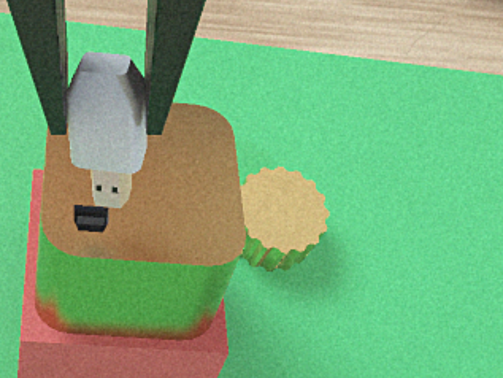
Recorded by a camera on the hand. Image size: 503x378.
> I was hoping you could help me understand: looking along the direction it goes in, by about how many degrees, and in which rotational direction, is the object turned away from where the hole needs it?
12° clockwise
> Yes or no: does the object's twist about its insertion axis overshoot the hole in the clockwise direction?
Yes
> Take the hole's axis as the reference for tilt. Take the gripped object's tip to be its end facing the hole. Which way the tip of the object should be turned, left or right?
It should be turned to the left.
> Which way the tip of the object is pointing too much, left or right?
It points too much to the right.
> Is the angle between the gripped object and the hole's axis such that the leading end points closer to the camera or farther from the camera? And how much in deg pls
5 deg closer
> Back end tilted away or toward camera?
away
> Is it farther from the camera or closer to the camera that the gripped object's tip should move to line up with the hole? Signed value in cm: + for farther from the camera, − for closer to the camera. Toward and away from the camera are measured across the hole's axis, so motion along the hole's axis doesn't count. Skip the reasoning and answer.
+0.26
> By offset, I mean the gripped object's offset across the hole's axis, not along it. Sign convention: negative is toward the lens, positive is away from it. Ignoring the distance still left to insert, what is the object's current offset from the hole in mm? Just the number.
-2.6
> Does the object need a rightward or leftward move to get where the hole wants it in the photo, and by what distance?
Leftward, 3.6 mm
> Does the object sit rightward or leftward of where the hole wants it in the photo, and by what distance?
Rightward, 3.6 mm
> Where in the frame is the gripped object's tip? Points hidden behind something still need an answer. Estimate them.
(111, 196)
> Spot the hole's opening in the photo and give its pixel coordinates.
(91, 218)
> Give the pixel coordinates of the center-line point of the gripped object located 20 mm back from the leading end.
(107, 126)
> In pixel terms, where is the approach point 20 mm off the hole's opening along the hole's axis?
(100, 163)
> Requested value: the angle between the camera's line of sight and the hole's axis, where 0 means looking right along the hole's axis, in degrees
37
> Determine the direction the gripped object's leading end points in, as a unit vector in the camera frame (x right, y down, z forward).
[0.04, 0.70, 0.72]
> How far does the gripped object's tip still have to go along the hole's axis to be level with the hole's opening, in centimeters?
1.27 cm
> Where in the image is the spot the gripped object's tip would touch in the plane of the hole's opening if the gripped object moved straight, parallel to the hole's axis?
(104, 229)
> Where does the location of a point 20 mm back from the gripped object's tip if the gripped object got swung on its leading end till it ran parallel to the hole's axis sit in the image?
(122, 135)
